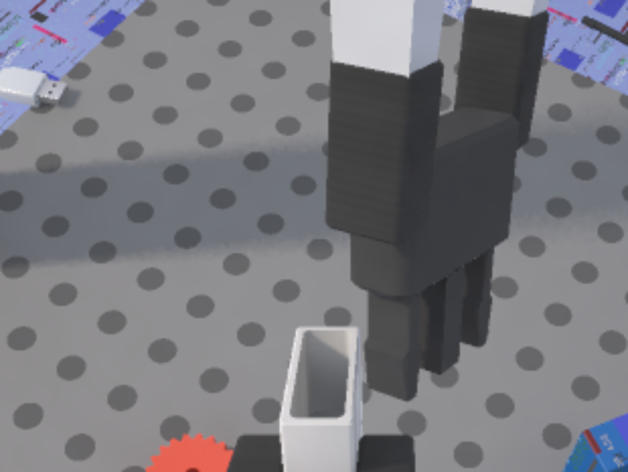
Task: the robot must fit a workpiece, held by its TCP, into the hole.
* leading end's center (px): (429, 363)
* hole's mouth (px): (322, 370)
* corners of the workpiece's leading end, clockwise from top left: (366, 387), (448, 330), (487, 342), (408, 402)
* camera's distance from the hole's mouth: 14.4 cm
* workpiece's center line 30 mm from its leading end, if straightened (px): (434, 175)
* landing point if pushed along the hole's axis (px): (429, 374)
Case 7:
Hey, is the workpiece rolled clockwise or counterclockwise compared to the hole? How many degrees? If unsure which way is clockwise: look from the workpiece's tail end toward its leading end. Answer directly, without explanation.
clockwise, 33.9 degrees
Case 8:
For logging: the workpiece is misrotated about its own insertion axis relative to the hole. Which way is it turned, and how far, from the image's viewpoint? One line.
clockwise 33.9 degrees
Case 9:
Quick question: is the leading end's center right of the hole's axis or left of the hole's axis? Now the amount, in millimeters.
right, 17.2 mm
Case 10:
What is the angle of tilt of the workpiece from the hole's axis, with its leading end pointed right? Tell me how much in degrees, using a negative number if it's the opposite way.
-1.0
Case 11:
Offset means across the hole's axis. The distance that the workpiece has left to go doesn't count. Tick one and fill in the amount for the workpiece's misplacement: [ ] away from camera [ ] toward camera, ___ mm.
Toward camera, 1.6 mm
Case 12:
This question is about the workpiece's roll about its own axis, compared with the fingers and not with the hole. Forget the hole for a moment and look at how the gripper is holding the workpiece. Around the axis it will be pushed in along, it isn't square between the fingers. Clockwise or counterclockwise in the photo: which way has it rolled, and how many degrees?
clockwise, 9.2 degrees
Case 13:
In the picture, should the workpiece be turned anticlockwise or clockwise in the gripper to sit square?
anticlockwise
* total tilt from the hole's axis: 2.5 degrees
